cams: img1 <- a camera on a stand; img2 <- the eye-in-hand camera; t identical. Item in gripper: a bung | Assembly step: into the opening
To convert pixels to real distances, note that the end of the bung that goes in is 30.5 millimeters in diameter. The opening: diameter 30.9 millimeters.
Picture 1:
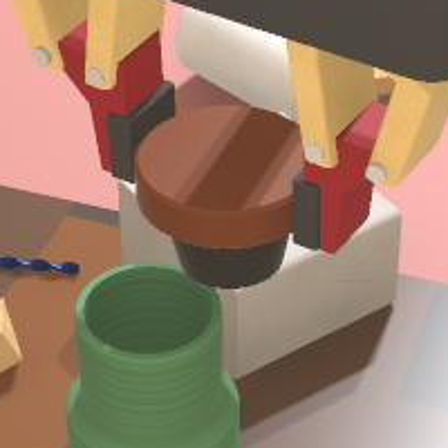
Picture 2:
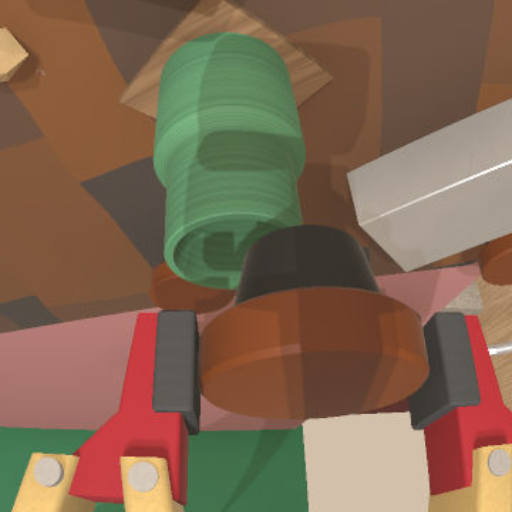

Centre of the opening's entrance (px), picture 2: (235, 256)
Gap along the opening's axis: 11.6 mm
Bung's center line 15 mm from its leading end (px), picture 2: (309, 325)
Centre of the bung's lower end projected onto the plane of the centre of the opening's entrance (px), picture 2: (297, 216)
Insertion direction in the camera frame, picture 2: [-0.04, -0.93, 0.38]
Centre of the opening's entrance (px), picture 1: (148, 309)
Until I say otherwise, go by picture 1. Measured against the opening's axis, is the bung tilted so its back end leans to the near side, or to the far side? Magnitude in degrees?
2° to the far side
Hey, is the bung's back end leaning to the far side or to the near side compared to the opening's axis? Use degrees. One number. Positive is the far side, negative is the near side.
2
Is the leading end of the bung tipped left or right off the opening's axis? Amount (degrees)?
1° right
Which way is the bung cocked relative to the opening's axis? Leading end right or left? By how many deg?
1° right
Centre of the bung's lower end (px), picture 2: (304, 261)
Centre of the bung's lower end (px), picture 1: (231, 255)
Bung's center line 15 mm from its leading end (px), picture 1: (229, 204)
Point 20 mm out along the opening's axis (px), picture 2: (239, 330)
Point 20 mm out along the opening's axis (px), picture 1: (145, 245)
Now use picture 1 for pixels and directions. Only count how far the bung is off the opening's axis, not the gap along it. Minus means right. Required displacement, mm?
20.1 mm
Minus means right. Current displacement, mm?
-20.1 mm
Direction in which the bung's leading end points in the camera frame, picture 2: [0.00, -0.92, 0.40]
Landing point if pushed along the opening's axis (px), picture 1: (231, 292)
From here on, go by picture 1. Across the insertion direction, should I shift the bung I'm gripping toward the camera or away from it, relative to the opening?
I should shift it toward the camera.
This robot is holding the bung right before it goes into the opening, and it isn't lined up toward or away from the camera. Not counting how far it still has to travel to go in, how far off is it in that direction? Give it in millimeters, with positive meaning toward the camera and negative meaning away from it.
-5.5 mm
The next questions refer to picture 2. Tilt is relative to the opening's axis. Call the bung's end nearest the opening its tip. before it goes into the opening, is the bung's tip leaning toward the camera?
no
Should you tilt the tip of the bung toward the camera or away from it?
toward
